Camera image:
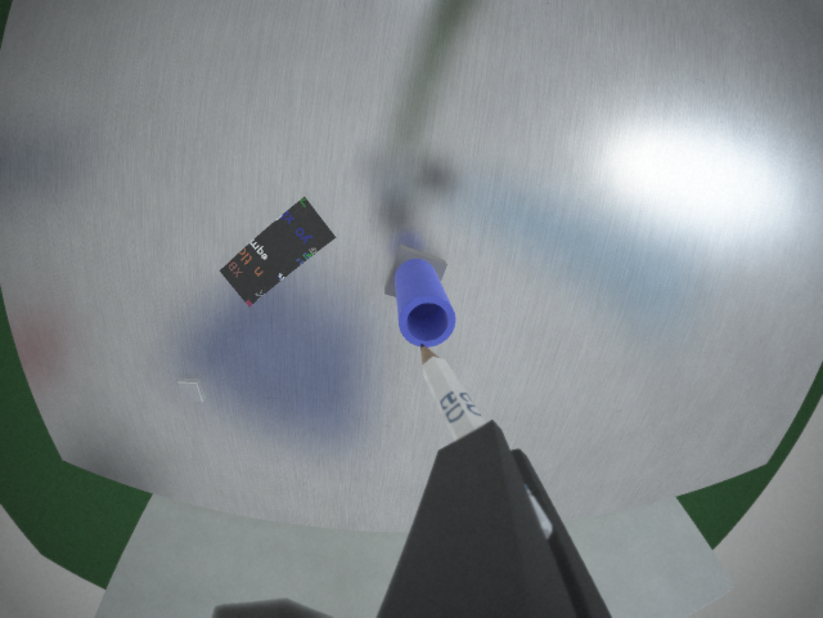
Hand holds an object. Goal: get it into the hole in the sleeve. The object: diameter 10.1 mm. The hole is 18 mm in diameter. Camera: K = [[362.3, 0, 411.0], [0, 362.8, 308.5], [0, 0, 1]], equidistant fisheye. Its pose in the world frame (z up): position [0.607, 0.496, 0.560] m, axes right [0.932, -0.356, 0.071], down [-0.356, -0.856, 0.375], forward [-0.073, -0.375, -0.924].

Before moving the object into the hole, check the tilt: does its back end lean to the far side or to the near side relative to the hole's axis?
Near side

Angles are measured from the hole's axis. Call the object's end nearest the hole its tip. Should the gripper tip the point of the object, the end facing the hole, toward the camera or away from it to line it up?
Toward the camera

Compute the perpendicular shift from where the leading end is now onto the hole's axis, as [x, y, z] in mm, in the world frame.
[5.5, 5.1, 0.0]

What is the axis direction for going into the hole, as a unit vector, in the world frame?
[0.00, 0.00, -1.00]

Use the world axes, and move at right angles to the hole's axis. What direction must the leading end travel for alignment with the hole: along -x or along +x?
+x

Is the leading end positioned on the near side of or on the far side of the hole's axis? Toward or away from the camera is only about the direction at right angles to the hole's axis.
Far side

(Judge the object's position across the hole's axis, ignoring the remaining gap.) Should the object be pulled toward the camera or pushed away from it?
pulled

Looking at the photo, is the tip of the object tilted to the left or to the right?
To the left.

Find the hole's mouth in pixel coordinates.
(427, 322)

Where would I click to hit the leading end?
(421, 344)

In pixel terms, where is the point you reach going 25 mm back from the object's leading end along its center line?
(436, 371)

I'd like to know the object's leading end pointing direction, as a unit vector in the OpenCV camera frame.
[-0.19, -0.30, 0.94]

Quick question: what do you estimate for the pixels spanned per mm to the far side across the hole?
2.1

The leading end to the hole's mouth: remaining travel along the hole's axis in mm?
7.4 mm

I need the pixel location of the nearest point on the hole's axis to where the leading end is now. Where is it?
(429, 329)

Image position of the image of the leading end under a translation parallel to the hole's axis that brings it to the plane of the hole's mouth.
(419, 336)
